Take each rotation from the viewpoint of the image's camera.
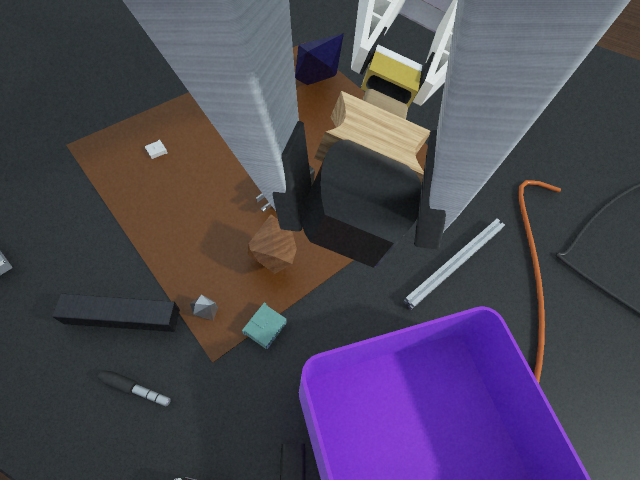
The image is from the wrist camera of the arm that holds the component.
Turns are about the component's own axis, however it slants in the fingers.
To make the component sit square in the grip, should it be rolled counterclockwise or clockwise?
counterclockwise
